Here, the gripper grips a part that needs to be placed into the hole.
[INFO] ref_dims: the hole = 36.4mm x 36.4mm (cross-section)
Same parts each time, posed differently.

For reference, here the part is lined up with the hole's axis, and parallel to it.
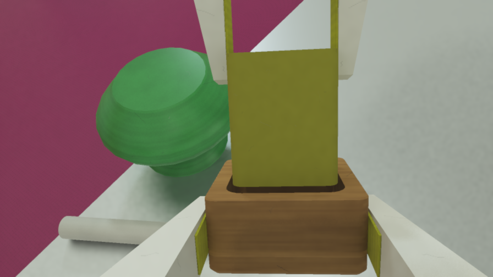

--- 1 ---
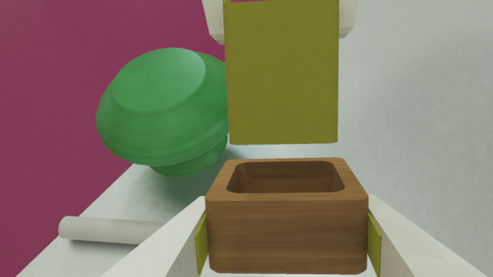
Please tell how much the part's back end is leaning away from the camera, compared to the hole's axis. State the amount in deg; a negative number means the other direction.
0
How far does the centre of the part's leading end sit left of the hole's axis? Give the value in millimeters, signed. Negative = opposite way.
0
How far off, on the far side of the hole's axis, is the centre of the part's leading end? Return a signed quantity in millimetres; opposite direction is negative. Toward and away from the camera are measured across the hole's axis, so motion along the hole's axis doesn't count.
-1
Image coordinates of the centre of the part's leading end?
(282, 134)

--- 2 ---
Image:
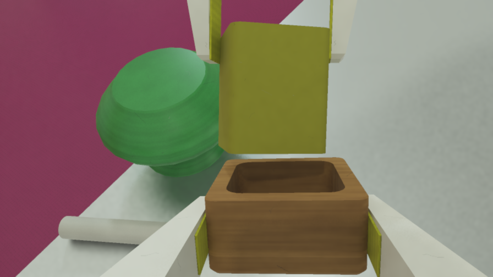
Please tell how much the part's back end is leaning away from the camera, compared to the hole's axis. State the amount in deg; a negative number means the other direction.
7
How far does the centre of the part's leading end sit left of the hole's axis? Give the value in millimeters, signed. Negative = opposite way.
5
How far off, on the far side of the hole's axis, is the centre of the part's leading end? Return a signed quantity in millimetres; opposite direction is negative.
6
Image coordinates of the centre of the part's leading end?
(267, 148)

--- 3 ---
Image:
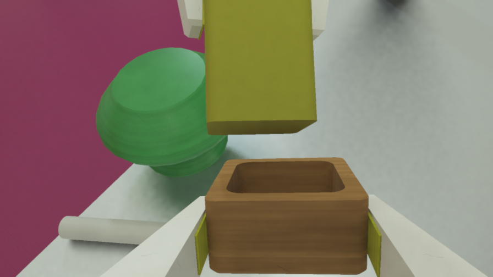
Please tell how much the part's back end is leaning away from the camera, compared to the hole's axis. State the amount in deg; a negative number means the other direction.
17
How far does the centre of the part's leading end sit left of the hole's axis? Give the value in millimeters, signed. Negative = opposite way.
9
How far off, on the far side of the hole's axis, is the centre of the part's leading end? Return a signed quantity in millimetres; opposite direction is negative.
-4
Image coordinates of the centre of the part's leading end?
(257, 128)

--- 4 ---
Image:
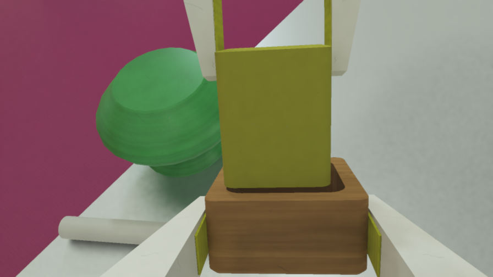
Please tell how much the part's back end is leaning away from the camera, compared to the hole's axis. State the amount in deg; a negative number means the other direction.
-4
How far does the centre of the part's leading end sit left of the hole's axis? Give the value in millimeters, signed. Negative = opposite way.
2
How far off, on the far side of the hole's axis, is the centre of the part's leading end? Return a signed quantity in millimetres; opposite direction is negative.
-2
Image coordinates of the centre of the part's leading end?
(277, 168)

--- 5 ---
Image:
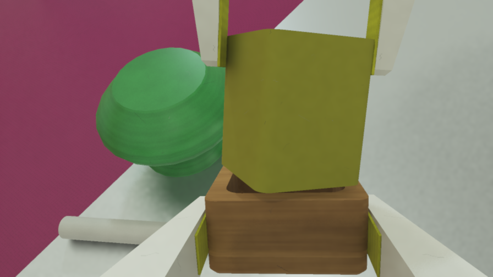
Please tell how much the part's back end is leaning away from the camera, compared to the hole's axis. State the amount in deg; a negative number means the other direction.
1
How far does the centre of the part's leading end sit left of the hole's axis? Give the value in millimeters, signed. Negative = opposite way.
0
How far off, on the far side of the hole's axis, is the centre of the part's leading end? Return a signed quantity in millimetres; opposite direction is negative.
-13
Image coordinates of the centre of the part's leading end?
(285, 172)

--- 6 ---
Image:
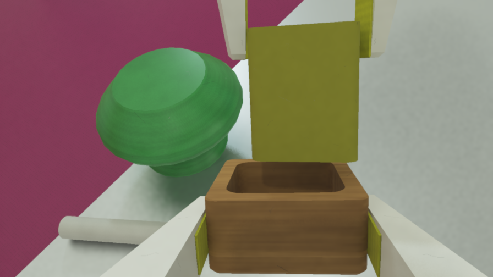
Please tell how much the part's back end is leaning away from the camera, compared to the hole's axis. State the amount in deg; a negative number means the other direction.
0
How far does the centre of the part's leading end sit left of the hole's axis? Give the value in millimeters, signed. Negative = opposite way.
-7
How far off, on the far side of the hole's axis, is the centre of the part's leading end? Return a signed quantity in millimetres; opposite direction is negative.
2
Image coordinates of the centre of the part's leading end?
(305, 149)

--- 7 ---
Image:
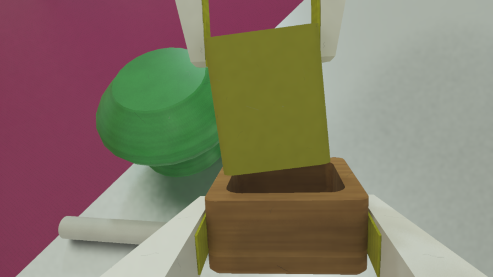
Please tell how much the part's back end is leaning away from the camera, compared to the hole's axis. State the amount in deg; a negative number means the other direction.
0
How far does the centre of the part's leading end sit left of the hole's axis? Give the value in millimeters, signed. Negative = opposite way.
3
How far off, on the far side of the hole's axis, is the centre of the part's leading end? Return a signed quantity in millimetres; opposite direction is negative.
-2
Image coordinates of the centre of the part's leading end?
(274, 156)
